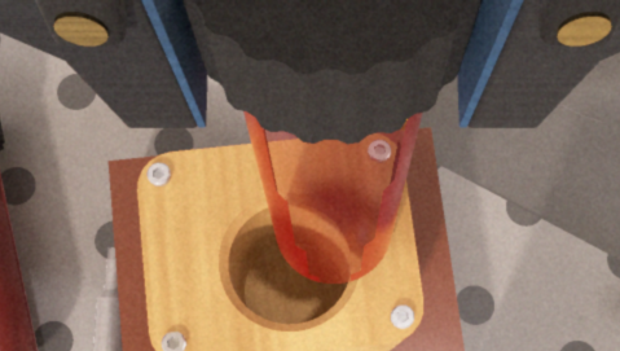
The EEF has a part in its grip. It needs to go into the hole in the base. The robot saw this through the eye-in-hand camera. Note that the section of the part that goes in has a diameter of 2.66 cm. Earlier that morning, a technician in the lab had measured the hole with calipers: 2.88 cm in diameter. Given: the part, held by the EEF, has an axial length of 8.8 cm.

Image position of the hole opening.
(289, 261)
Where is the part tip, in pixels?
(333, 229)
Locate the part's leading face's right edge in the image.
(385, 228)
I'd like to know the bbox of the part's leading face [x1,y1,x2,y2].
[281, 180, 385, 279]
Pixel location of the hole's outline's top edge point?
(290, 201)
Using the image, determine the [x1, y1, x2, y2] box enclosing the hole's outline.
[227, 201, 351, 323]
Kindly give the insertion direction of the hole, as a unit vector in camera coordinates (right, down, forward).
[-0.03, 0.15, 0.99]
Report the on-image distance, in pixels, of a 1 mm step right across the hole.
4.3
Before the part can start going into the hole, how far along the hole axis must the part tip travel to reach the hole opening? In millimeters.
Can't tell exactly from nearly end-on: roughly 0 to 8 mm. A look from the side would settle it.
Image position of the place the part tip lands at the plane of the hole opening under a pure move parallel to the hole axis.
(333, 232)
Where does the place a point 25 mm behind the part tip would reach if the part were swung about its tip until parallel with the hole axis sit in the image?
(337, 194)
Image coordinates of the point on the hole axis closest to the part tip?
(289, 258)
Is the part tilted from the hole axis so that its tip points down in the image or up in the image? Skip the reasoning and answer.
Down
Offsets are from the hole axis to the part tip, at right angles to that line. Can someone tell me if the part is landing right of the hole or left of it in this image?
It's landing right of it.
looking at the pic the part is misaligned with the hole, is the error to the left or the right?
to the right
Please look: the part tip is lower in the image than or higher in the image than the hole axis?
Higher
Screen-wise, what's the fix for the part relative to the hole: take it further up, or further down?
Take it further down on the screen.
